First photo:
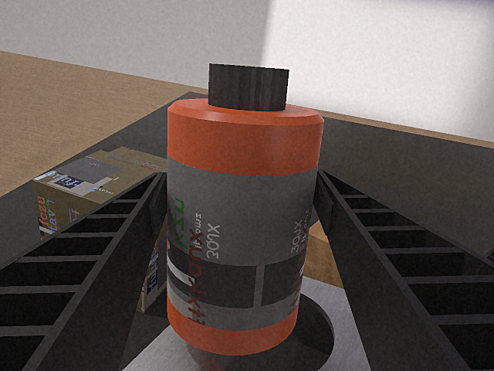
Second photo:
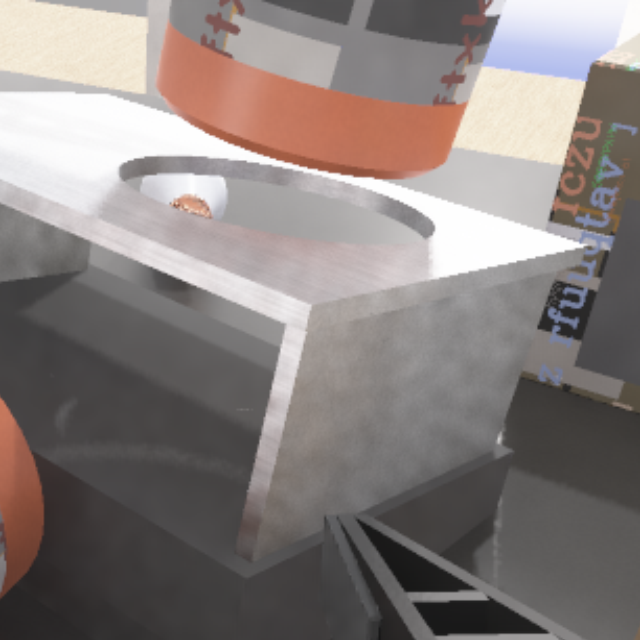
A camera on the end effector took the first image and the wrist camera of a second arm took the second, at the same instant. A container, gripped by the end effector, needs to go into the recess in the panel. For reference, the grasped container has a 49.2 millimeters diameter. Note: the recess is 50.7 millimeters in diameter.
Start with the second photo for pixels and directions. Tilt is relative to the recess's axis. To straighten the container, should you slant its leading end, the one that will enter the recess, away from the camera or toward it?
toward
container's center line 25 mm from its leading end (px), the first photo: (236, 252)
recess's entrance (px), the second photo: (276, 195)
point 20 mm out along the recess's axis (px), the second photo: (305, 58)
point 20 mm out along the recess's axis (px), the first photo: (269, 285)
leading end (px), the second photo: (298, 127)
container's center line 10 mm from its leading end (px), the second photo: (316, 63)

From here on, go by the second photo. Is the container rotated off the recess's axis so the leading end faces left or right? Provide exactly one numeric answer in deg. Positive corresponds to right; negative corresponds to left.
-4

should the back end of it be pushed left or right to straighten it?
left

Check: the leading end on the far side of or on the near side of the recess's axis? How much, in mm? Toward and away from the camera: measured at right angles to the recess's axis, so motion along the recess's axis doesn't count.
14.1 mm to the far side
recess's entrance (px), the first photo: (268, 327)
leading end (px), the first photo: (232, 310)
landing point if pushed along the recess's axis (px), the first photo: (232, 327)
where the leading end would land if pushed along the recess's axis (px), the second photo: (287, 180)

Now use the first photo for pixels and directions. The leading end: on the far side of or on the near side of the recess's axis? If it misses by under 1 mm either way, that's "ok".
ok

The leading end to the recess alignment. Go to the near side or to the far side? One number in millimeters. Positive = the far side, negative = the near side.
0.0
